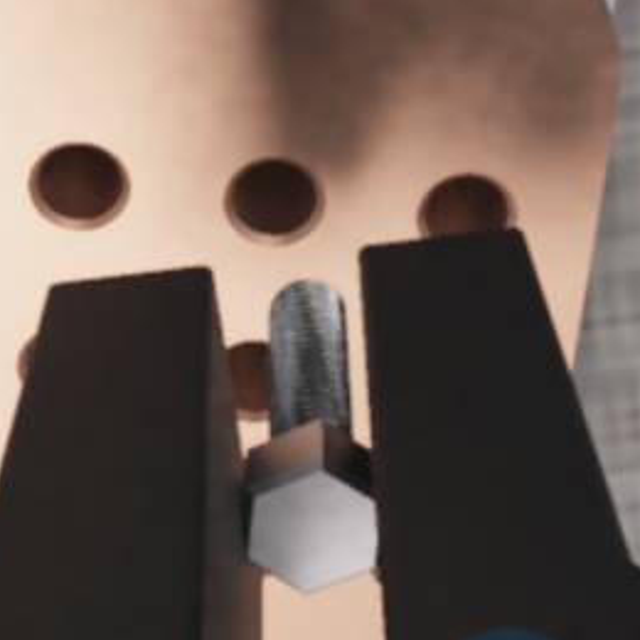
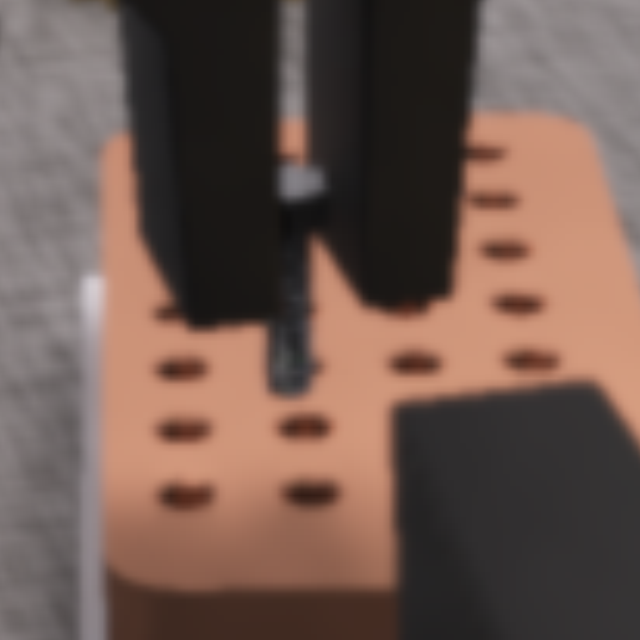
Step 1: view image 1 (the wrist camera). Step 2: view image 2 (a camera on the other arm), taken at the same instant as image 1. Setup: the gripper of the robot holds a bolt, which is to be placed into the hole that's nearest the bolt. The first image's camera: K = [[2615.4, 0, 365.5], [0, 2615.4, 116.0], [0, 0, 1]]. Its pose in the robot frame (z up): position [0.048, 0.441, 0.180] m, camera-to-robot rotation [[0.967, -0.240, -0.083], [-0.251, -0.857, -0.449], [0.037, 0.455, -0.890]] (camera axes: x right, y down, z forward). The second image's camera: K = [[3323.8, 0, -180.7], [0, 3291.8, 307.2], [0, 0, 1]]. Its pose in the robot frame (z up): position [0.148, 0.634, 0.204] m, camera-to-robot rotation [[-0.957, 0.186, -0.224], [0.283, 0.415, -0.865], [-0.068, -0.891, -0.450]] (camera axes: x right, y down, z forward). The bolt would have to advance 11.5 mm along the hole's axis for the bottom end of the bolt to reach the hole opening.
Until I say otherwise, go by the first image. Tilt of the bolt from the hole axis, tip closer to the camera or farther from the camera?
farther

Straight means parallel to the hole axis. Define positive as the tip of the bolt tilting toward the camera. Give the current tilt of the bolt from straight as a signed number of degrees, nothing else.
-2

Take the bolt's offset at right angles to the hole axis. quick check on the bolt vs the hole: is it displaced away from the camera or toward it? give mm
away from the camera, 1.4 mm

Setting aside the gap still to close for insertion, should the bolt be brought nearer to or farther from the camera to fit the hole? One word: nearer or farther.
nearer

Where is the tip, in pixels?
[307, 311]

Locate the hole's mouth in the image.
[274, 202]

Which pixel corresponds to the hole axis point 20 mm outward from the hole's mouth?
[276, 367]

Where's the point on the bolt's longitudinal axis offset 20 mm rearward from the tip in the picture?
[313, 492]

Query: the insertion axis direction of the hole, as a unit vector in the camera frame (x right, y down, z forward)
[-0.04, -0.46, 0.89]

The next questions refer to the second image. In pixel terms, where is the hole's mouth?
[310, 491]

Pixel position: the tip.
[289, 388]

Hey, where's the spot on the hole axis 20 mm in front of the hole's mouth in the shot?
[310, 320]

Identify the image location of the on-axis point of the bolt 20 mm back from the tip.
[289, 215]

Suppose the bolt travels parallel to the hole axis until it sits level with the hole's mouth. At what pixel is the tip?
[289, 486]

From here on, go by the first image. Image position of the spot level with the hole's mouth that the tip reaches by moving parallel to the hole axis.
[304, 220]
